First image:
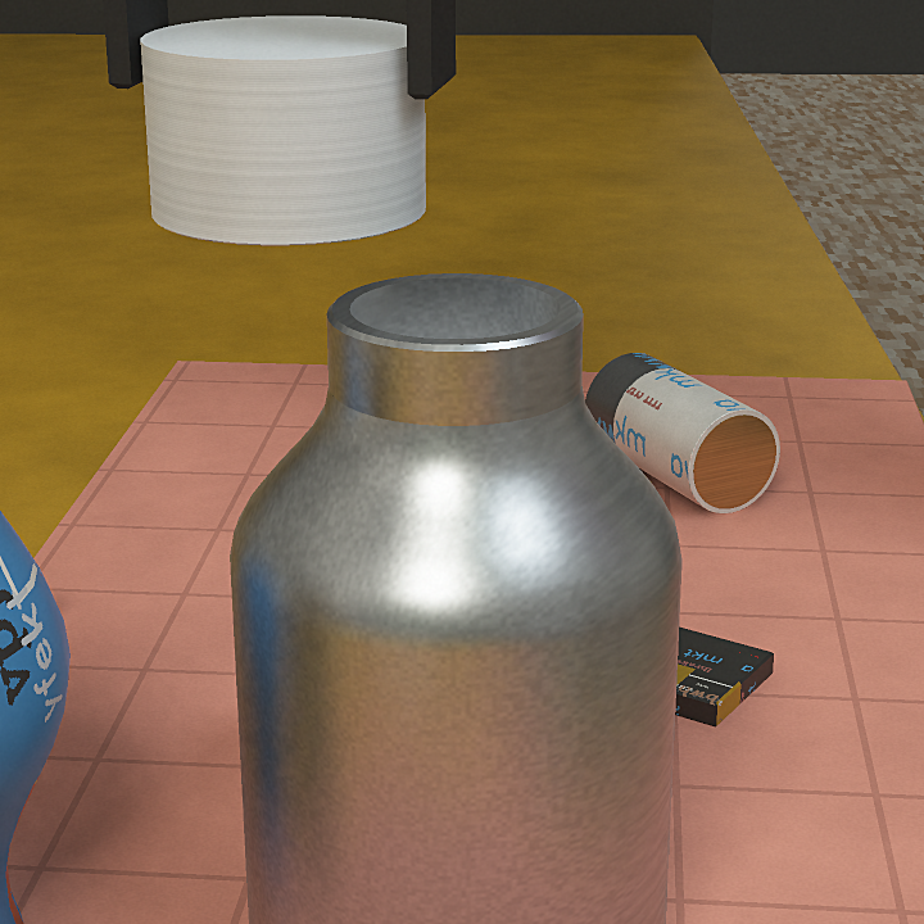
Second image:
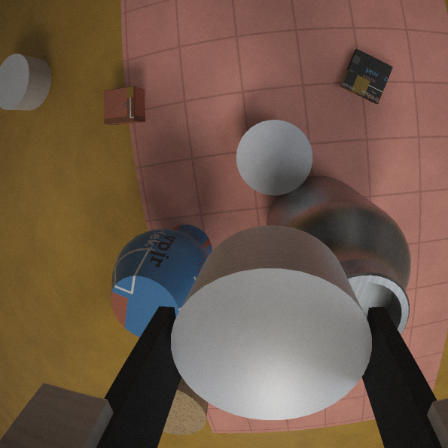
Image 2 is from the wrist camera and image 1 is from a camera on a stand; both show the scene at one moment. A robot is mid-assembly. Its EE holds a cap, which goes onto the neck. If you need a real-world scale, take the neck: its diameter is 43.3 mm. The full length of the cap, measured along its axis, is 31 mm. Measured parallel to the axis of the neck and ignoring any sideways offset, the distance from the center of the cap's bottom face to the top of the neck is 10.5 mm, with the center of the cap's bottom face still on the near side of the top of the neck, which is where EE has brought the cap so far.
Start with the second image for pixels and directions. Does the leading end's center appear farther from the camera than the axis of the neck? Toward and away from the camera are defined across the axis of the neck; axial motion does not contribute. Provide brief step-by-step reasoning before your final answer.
The second image: leading end at (272, 297), neck at (359, 322)
The first image: leading end at (289, 210), neck at (455, 306)
Let g be the gap along the axis, d the offset away from the second image's camera, and s the offset to the right in the second image
s ≈ -28.0 mm
In the second image it looks -18.4 mm out along the axis: 0.62 g + 0.77 d + 0.14 s = -18.4
In the first image it looks 17.3 mm out along the axis: 0.96 g - 0.29 d + 0.02 s = 17.3
Solving: g = 10.4 mm, d = -27.2 mm
=> No
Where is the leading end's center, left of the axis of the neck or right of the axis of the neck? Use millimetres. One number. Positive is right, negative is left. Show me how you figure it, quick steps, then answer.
Leading end at (272, 297), neck at (359, 322)
Gap along the axis ≈ 10.5 mm
Pushed straight on, it lands at (272, 282)
Its miss has a component of 75.7 px left
Scale that way ≈ 2.7 px/mm
Offset = 75.7 / 2.7 = 28.0 mm
=> -28.0
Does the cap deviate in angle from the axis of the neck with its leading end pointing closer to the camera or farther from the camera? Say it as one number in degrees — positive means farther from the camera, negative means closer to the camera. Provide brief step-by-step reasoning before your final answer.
If it were straight, the cap would be seen about 30° from end-on
It's seen about 30° from end-on
Its rear end leans 30 - 30 = 0°
=> 0
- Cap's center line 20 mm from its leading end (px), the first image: (285, 98)
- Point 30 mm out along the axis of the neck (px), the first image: (454, 130)
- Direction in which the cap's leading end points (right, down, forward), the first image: [0.00, 0.93, 0.37]
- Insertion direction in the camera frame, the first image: [0.00, 0.93, 0.37]
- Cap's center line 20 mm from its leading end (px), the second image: (271, 333)
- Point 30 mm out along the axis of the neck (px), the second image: (381, 374)
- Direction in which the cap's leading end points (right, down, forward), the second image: [0.00, -0.27, 0.96]
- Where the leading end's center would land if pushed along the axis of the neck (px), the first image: (291, 267)
